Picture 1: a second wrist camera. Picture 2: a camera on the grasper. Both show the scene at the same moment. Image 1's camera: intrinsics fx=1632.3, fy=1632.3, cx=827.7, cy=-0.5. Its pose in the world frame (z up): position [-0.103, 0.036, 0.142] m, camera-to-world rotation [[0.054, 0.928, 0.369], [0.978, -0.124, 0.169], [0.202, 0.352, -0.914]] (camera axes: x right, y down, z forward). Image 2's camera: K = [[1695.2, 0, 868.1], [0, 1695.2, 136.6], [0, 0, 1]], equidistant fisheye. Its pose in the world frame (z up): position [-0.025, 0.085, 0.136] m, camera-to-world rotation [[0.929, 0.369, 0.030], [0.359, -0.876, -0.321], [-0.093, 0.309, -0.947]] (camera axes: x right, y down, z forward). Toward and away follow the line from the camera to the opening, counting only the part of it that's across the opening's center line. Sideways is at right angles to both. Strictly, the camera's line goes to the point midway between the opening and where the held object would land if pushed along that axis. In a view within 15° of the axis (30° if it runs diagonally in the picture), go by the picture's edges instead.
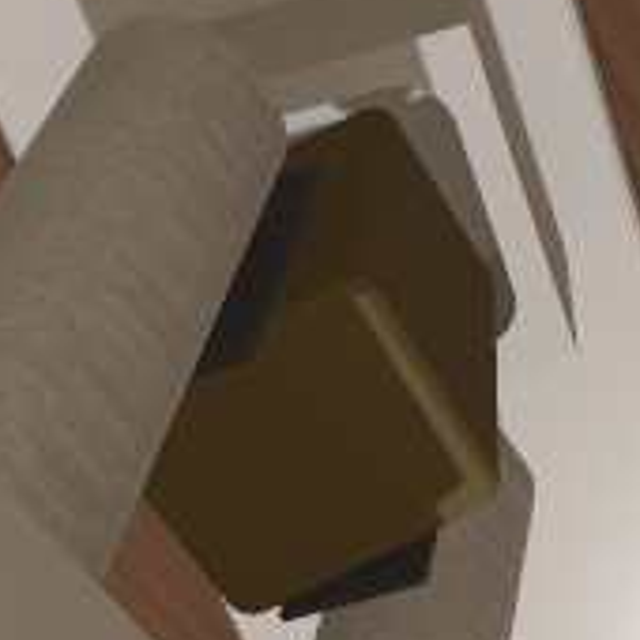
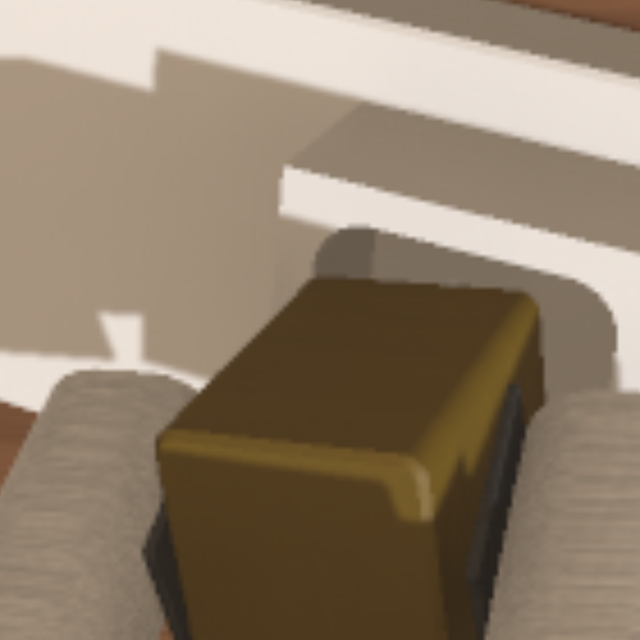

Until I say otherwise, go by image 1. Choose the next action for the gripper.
Twist the held block 11° clockwise, as seen from its tail end. Then guide it straight in.
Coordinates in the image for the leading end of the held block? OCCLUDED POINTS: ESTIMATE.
[332, 249]
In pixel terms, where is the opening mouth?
[332, 254]
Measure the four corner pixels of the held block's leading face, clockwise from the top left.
[163, 210], [380, 105], [492, 286], [287, 385]
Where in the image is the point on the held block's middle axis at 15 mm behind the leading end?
[315, 362]
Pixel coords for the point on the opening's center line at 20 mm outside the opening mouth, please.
[308, 409]
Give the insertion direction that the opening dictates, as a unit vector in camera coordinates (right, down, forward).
[-0.20, -0.35, 0.91]
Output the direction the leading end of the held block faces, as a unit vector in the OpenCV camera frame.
[-0.20, -0.35, 0.91]
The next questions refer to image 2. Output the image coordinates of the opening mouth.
[451, 394]
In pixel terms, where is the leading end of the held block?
[430, 393]
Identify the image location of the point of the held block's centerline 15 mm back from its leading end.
[358, 493]
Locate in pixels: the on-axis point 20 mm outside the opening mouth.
[356, 531]
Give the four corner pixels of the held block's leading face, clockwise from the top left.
[312, 278], [534, 295], [548, 504], [336, 482]
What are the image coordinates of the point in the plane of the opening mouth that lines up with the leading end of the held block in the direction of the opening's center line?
[437, 383]
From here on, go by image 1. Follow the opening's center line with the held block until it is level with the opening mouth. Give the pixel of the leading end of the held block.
[334, 238]
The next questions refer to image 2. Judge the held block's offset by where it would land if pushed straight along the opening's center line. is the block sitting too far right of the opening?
no
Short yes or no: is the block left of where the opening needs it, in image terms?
Yes
